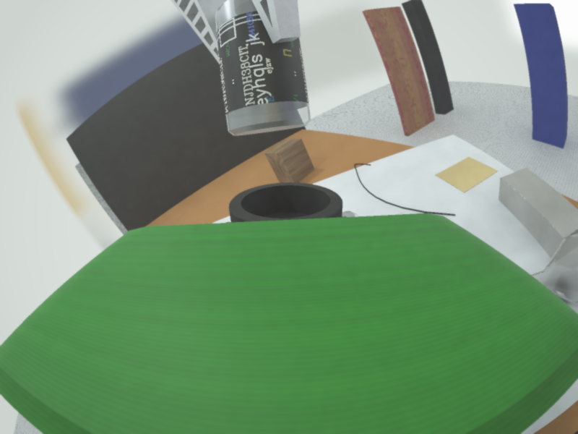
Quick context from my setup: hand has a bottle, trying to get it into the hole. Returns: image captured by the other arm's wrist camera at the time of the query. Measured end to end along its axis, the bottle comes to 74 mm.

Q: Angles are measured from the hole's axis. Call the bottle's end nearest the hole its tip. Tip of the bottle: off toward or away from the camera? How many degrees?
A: Toward, 7°
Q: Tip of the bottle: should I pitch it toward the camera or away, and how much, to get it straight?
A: Away, 7°
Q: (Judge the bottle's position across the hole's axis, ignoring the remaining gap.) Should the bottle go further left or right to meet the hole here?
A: right
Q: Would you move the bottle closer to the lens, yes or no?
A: Yes
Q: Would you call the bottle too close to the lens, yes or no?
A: No
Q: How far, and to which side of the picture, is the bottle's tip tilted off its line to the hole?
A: 5° to the right
